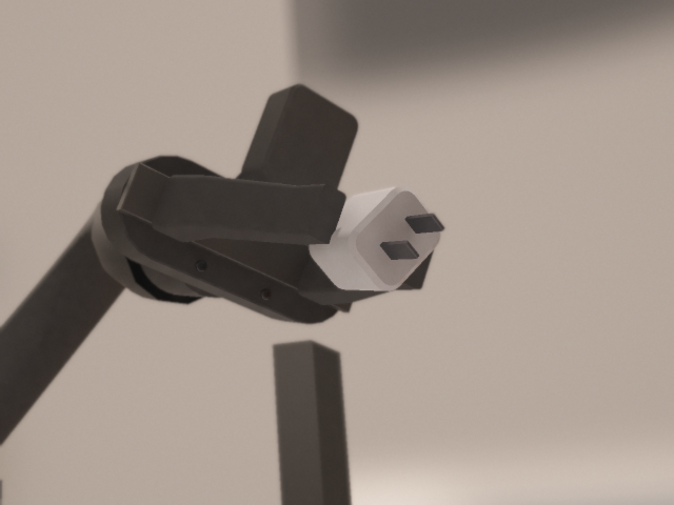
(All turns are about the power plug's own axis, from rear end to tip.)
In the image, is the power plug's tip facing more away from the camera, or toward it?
Toward

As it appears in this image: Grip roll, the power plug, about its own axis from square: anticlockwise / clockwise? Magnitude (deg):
Clockwise, 25.2°

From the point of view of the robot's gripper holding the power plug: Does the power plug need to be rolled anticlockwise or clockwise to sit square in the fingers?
Clockwise

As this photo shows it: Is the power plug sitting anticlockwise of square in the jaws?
No

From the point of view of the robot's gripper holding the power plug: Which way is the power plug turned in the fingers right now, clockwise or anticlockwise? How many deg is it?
Anticlockwise, 25.2°
